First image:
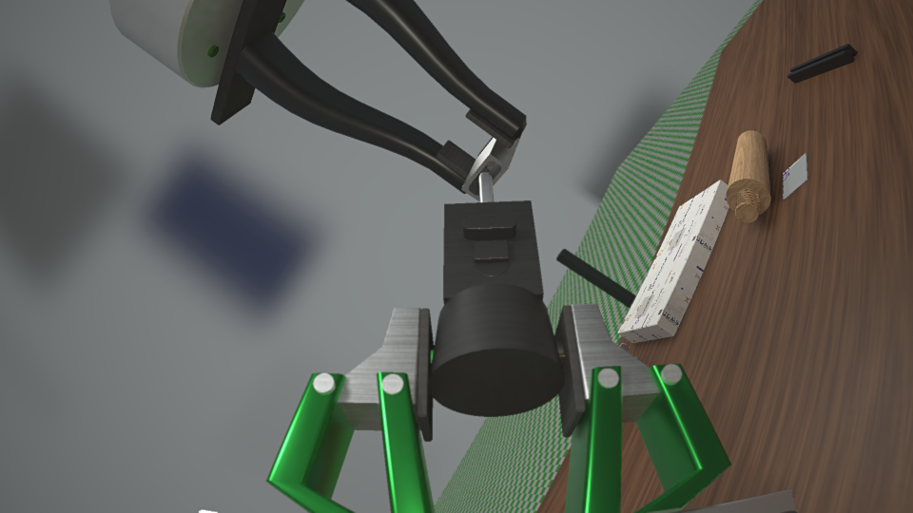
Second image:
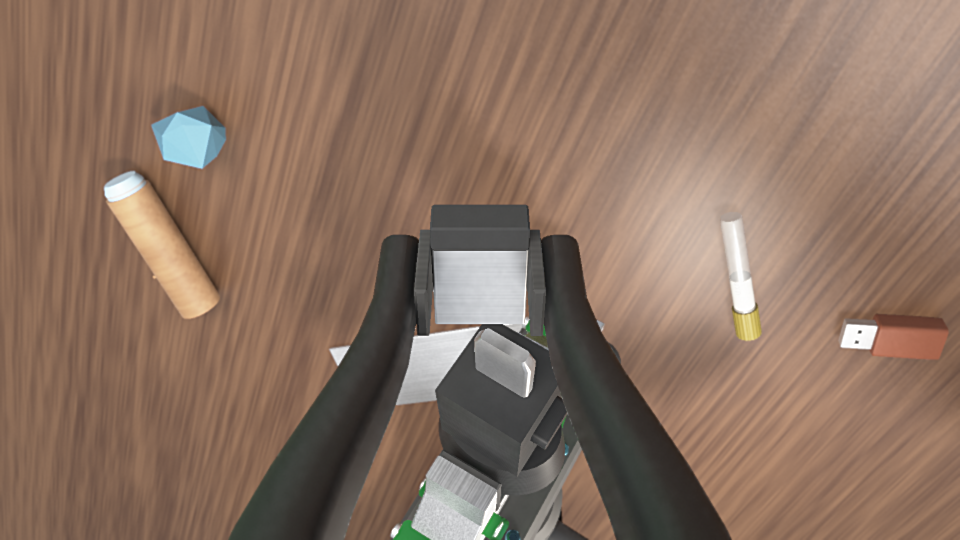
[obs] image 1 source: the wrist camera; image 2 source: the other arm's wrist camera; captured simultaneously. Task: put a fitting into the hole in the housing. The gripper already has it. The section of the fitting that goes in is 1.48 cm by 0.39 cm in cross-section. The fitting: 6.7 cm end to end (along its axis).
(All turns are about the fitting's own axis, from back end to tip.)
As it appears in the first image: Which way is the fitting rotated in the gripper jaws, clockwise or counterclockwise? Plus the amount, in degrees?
2° counterclockwise

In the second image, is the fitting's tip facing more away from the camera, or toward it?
toward
